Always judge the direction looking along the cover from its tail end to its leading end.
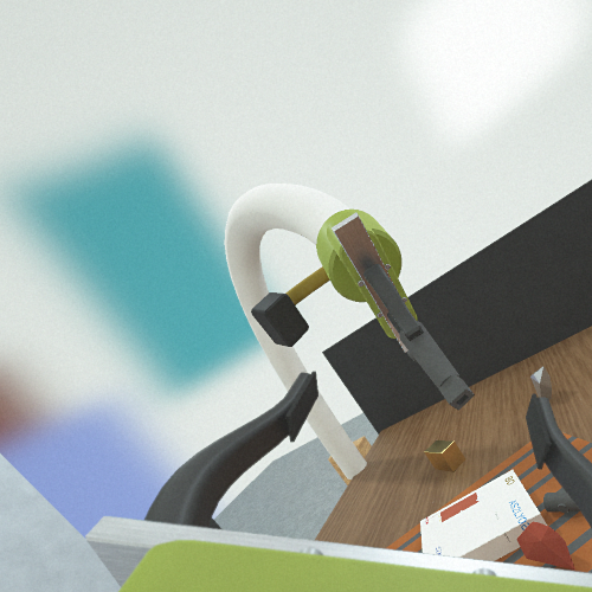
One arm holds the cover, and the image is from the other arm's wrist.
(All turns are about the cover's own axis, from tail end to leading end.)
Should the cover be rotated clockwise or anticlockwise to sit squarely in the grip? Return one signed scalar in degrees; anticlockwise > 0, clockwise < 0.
18

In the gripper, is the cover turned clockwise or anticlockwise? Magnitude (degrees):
Clockwise, 18°

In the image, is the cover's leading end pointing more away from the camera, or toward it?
Toward
